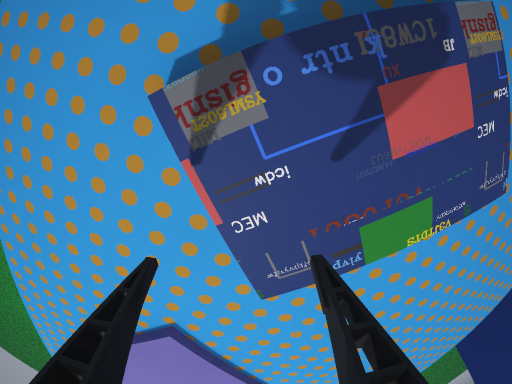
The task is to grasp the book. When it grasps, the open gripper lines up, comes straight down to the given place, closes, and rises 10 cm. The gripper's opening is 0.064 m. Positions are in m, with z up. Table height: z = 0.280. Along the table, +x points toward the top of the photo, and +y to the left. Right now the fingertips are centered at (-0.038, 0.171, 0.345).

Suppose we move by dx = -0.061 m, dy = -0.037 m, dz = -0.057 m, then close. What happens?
It slips out as the fingers close.

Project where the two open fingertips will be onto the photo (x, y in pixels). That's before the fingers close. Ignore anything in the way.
(247, 272) and (332, 267)

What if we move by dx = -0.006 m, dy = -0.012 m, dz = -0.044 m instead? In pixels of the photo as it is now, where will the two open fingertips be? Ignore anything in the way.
(203, 218) and (314, 214)

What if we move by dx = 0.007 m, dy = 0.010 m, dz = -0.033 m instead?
(155, 208) and (278, 205)

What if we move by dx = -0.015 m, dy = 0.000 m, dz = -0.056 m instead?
(188, 220) and (289, 218)

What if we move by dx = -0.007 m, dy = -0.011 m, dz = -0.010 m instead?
(189, 259) and (327, 255)

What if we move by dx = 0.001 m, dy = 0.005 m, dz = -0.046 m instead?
(172, 207) and (284, 204)

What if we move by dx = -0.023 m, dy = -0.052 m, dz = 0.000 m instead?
(278, 298) and (399, 283)
